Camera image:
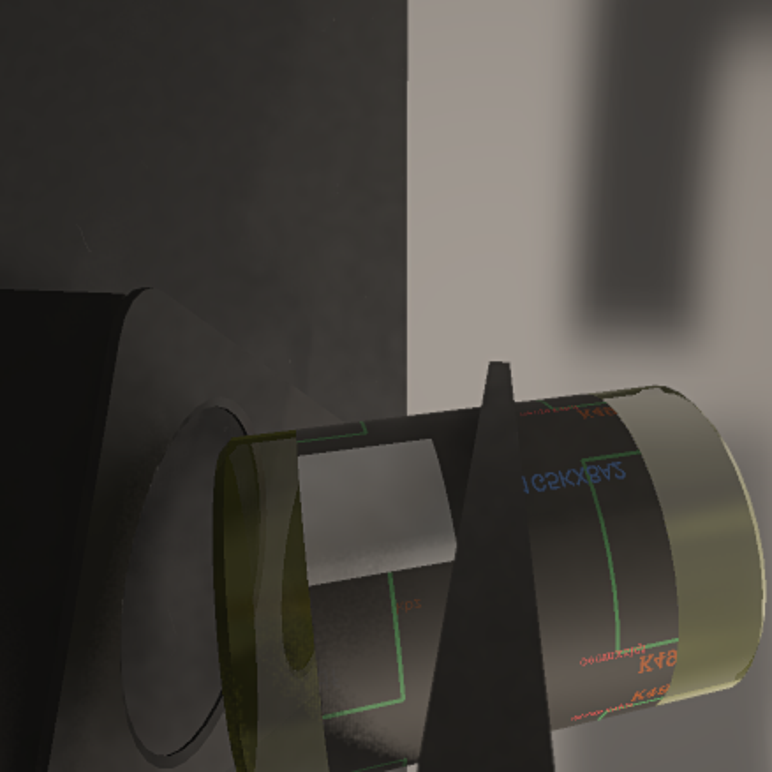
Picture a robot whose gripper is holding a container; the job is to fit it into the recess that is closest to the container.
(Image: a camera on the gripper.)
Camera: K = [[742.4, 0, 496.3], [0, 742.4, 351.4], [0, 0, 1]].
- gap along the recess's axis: 9.3 mm

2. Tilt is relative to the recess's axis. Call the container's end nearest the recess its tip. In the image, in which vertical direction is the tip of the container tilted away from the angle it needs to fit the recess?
Down

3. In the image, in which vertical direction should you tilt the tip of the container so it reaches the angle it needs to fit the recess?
Up

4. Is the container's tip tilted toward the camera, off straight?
Yes.

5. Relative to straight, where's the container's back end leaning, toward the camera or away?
It's leaning away from the camera.
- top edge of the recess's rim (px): (234, 411)

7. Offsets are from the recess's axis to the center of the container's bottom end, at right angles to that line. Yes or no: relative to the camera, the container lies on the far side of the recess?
No

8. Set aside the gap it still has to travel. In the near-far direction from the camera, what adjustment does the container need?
Move it farther from the camera.
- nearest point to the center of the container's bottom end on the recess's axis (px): (255, 572)
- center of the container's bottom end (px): (238, 609)
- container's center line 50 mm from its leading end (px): (488, 564)
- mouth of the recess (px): (210, 570)
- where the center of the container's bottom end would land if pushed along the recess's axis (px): (190, 607)
